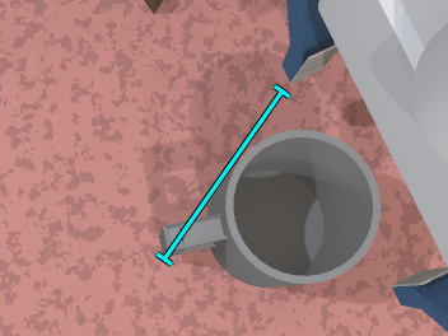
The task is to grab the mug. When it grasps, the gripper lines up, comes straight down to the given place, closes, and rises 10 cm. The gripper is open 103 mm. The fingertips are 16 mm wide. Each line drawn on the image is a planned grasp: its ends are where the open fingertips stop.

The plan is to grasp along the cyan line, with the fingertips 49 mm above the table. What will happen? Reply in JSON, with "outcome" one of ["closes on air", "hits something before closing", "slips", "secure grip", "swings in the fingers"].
{"outcome": "secure grip"}
